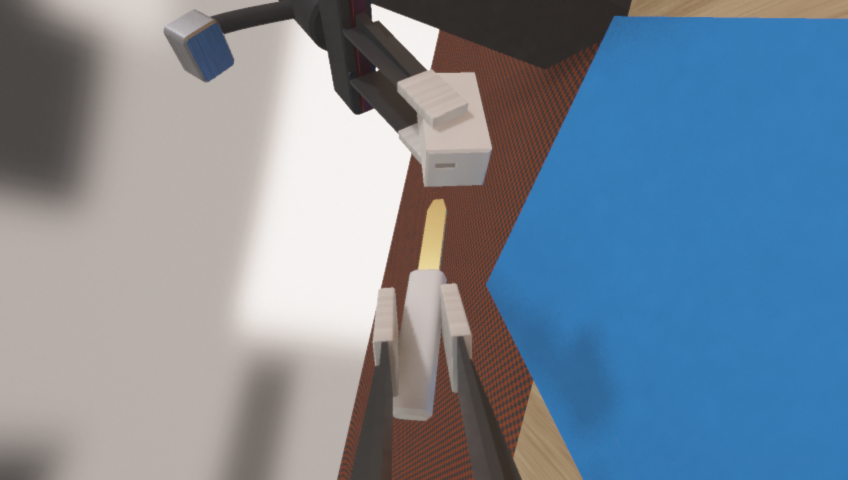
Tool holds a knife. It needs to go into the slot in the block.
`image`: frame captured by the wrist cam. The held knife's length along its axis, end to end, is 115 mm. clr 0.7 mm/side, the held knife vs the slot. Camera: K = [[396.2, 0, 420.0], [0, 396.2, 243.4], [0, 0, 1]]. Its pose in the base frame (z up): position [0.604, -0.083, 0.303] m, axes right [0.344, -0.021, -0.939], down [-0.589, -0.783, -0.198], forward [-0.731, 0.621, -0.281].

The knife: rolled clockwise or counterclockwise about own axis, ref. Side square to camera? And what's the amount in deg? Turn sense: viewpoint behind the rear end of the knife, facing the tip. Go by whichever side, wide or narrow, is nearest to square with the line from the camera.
Counterclockwise, 19°
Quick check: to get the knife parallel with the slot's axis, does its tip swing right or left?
Left
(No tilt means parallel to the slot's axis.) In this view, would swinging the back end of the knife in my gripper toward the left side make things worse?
Yes
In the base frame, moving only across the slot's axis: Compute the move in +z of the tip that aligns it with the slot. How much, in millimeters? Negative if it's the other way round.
-6.0
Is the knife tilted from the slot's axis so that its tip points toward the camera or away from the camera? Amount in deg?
Away, 5°
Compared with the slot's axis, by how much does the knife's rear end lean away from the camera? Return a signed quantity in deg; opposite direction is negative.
-5
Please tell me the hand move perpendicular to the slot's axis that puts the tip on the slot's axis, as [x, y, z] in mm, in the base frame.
[2.4, 0.3, -6.0]
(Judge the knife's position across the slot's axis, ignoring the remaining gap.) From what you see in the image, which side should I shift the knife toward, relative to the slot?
The right
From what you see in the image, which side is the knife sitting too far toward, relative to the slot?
The left
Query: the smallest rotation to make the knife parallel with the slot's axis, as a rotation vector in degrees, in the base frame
[12, -1, 1]
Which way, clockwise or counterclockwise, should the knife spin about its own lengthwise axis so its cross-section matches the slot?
Clockwise
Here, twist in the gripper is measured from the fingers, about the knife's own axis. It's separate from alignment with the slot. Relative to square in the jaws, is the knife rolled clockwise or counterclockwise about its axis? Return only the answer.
Counterclockwise
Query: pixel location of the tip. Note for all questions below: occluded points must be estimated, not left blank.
[438, 200]
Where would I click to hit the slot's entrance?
[445, 166]
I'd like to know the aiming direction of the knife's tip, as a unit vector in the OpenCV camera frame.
[0.13, -0.81, 0.57]
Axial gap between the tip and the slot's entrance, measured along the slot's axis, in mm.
24.7 mm
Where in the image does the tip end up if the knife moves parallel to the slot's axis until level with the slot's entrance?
[434, 167]
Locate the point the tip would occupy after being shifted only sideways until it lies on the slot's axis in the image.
[450, 199]
